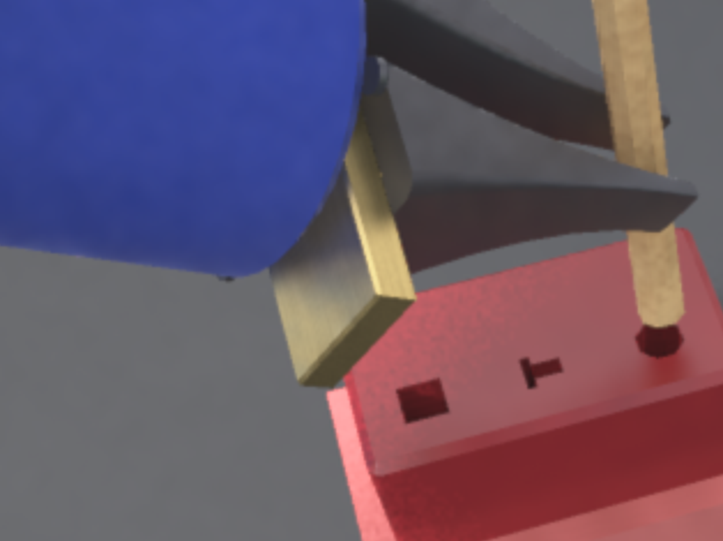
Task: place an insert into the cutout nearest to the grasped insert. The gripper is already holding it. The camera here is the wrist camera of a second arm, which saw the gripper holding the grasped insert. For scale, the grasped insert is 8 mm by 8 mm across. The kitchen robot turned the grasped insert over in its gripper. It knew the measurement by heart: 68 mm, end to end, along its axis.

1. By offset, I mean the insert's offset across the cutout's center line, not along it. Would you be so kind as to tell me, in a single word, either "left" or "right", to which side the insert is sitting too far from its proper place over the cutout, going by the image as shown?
right
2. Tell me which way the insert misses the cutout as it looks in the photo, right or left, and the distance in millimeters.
Right, 1 millimeter
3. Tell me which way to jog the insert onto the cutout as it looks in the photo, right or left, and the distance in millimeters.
Left, 1 millimeter
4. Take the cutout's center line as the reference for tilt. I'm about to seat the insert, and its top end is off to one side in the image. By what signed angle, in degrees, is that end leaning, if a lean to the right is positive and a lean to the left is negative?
-2°
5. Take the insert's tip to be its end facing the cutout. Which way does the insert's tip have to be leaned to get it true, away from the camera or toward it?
Away
